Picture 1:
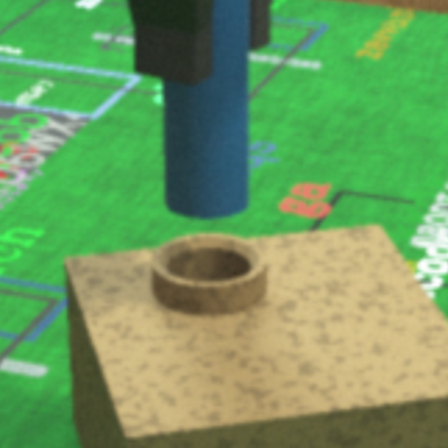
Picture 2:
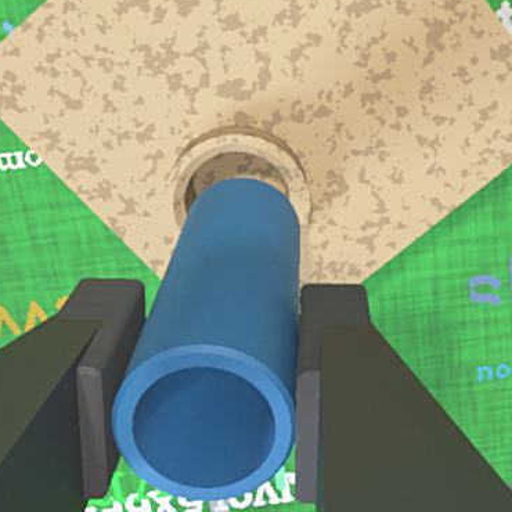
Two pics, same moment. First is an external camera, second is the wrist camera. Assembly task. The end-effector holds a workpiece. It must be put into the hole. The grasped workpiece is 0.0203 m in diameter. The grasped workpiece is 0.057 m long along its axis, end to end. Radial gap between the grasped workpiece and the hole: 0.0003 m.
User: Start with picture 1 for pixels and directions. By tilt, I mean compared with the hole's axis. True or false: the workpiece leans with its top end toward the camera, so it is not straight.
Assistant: False
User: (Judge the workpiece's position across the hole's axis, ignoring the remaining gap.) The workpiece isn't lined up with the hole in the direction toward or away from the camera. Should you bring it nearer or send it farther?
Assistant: Farther
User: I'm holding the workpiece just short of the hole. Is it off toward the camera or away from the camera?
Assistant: It's off toward the camera.
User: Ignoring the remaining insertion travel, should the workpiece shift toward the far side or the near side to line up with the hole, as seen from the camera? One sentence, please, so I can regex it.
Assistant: It should shift toward the far side.
